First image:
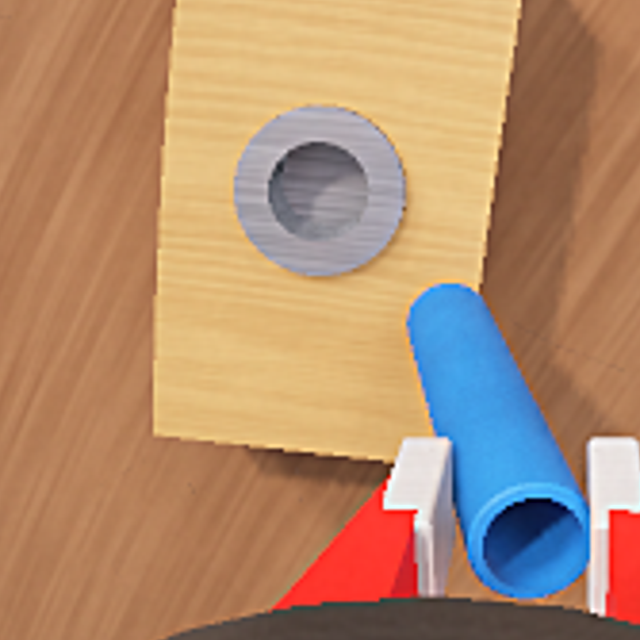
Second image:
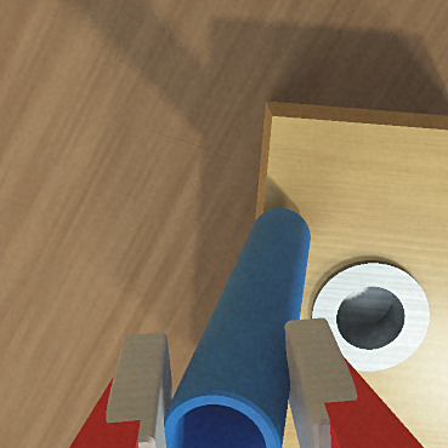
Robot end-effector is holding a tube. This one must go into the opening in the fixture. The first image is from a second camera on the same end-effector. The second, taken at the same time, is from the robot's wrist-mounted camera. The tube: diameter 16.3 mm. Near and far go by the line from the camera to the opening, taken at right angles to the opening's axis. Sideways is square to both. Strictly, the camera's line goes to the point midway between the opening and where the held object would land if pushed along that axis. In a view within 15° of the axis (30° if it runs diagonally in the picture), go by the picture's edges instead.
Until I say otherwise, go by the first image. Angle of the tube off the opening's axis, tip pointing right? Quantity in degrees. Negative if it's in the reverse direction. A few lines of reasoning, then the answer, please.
Tip at (448, 323)
50 mm back along its center line: (484, 418)
If it were straight, that would be at (435, 414)
The difference has a component of 49.4 px right
At about 6.46 px/mm, that's 49.4 / 6.46 = 7.6 mm
Its rear end leans asin(7.6 / 50) = 9° that way, so its tip points left
=> -9
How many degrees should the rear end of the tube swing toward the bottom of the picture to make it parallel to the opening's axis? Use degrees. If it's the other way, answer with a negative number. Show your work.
Tip at (448, 323)
50 mm back along its center line: (484, 418)
If it were straight, that would be at (435, 414)
The difference has a component of 5.9 px toward the bottom of the picture
At about 6.03 px/mm, that's 5.9 / 6.03 = 1.0 mm
Its rear end leans asin(1.0 / 50) = 1° that way, so its tip points toward the top of the picture
=> -1
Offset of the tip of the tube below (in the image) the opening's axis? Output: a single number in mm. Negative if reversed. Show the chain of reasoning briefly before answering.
Tip at (448, 323), opening at (318, 192)
Gap along the axis ≈ 1.4 mm
Pushed straight in, it lands at (448, 321)
Its miss has a component of 133.9 px toward the bottom of the picture
Scale that way ≈ 5.01 px/mm
Offset = 133.9 / 5.01 = 26.7 mm
=> 26.7
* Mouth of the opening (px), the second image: (370, 318)
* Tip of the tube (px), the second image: (280, 236)
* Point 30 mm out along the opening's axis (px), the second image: (397, 374)
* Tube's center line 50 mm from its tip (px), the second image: (257, 314)
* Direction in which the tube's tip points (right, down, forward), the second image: [0.17, -0.21, 0.96]
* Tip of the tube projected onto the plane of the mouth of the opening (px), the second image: (280, 235)
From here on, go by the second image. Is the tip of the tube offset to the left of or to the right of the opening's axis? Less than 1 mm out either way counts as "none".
Left
